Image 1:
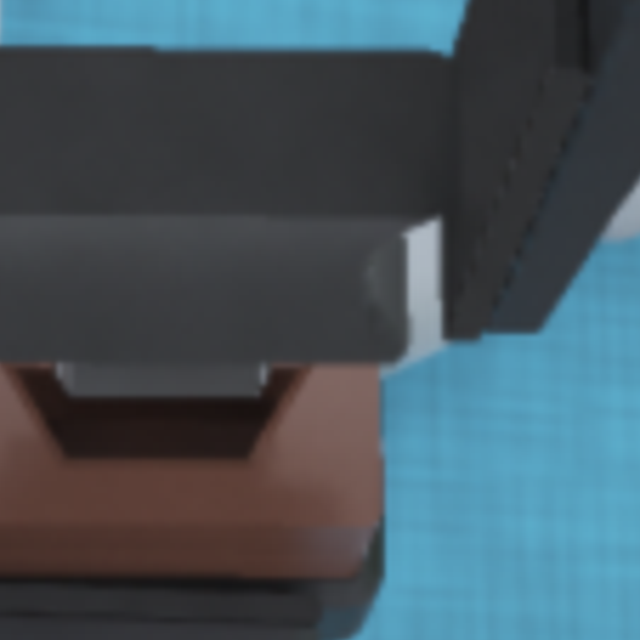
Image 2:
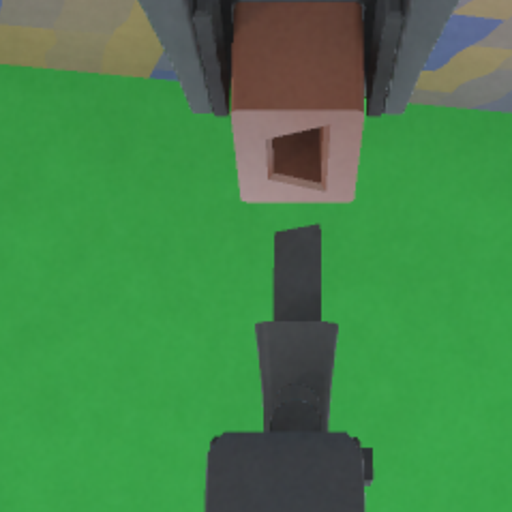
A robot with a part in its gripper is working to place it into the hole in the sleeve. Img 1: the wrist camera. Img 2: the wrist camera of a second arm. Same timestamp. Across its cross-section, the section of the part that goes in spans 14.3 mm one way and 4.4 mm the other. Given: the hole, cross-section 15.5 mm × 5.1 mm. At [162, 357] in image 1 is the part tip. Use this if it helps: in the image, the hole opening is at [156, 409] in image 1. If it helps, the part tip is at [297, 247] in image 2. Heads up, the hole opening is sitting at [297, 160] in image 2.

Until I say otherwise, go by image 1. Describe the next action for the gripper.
It's lined up and straight, so push it straight in.
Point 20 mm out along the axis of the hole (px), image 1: [169, 289]
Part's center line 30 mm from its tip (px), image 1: [185, 138]
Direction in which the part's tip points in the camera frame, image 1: [-0.01, 0.30, 0.95]
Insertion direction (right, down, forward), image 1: [-0.01, 0.30, 0.95]
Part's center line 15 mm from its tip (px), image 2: [296, 399]
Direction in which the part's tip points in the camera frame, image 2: [0.00, -0.91, 0.42]
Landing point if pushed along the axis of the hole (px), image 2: [297, 160]
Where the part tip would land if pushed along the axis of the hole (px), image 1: [156, 409]
